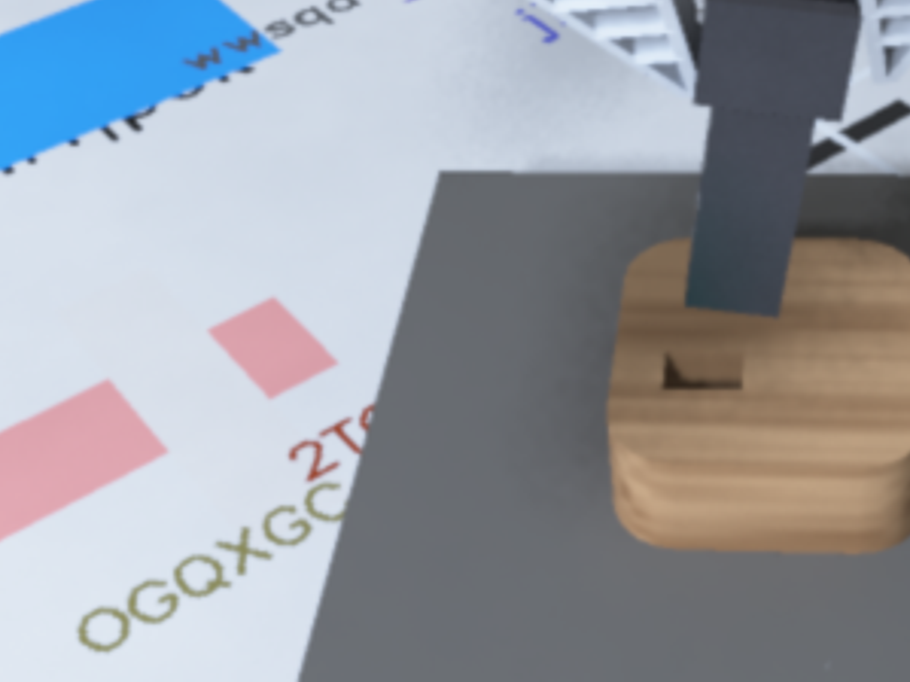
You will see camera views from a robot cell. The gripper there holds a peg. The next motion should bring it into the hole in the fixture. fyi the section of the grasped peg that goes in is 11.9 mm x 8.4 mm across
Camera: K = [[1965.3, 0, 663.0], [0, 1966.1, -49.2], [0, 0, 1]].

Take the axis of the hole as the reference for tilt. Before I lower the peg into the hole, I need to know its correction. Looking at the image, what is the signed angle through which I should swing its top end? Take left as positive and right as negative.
7.3°
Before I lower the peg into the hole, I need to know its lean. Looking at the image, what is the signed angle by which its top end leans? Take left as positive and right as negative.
-7.3°
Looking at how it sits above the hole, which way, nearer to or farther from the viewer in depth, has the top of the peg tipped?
Toward the viewer
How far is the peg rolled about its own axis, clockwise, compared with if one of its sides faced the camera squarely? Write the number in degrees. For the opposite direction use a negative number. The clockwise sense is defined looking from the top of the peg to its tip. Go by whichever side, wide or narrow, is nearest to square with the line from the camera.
-4.0
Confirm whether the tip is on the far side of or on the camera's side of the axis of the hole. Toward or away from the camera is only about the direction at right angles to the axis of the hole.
camera's side
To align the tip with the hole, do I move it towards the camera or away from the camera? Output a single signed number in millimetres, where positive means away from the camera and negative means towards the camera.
+33.0
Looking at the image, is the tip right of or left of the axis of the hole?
right
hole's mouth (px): x=703, y=370
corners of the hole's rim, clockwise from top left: x=665, y=350, x=744, y=351, x=742, y=390, x=662, y=389
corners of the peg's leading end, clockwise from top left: x=693, y=264, x=774, y=274, x=772, y=316, x=689, y=306
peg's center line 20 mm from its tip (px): x=750, y=181
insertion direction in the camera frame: [0.04, 0.86, 0.51]
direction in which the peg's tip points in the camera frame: [-0.09, 0.77, 0.64]
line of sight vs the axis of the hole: 47.6 deg
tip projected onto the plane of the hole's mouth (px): x=740, y=533
